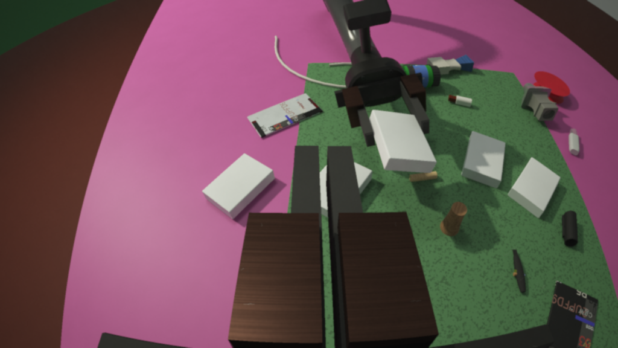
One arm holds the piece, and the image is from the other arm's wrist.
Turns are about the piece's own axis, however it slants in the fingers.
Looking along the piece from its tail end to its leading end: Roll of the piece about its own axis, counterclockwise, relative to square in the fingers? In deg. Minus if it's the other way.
23

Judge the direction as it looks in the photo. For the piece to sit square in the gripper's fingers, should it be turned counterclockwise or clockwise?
counterclockwise

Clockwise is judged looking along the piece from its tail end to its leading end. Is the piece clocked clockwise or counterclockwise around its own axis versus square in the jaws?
counterclockwise
